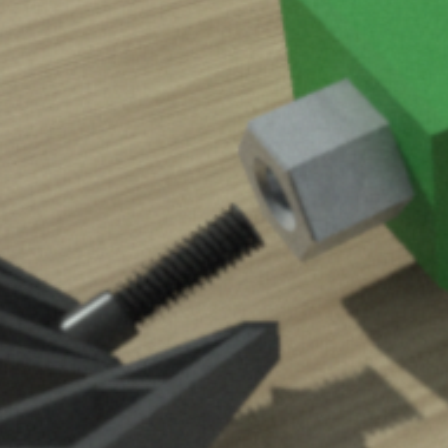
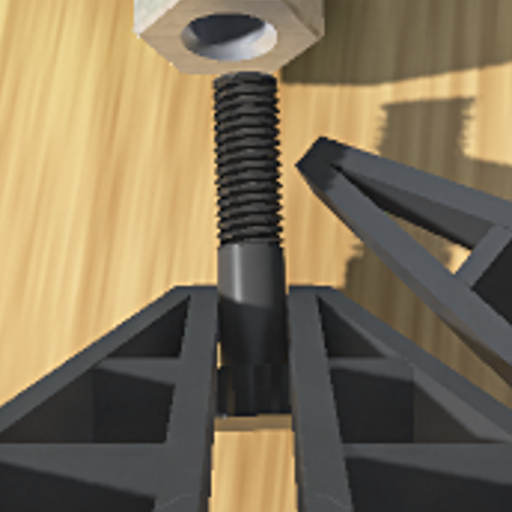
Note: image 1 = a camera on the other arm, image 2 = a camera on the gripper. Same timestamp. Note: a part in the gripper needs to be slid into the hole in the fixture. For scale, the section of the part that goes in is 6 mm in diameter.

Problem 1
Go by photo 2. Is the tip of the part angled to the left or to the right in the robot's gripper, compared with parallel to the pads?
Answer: Left
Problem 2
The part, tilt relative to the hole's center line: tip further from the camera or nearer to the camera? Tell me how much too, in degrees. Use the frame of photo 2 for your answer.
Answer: Nearer, 12°
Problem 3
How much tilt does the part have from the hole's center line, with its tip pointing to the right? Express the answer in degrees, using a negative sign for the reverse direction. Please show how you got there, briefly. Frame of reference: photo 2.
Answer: Tip at (245, 80)
20 mm back along its center line: (252, 306)
If it were straight, that would be at (244, 293)
The difference has a component of 8.4 px to the right
At about 11.92 px/mm, that's 8.4 / 11.92 = 0.7 mm
Its back end leans asin(0.7 / 20) = 2° that way, so its tip points to the left
Answer: -2
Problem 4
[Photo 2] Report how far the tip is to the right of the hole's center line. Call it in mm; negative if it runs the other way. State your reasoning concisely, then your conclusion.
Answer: Tip at (245, 80), hole at (228, 37)
Gap along the axis ≈ 3.8 mm
Pushed straight in, it lands at (245, 43)
Its miss has a component of 16.5 px to the right
Scale that way ≈ 11.24 px/mm
Offset = 16.5 / 11.24 = 1.5 mm
Answer: 1.5
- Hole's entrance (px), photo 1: (273, 194)
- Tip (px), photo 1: (249, 224)
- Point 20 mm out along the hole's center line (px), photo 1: (91, 279)
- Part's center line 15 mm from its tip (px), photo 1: (123, 311)
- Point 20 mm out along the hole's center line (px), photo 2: (227, 246)
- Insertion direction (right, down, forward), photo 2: [0.00, -0.89, 0.46]
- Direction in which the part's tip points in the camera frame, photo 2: [-0.03, -0.96, 0.27]
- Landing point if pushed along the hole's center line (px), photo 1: (281, 209)
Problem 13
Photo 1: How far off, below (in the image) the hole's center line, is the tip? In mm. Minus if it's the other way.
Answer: 1.8
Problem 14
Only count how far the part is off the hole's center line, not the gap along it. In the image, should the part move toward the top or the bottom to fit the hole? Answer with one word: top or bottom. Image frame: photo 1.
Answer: top
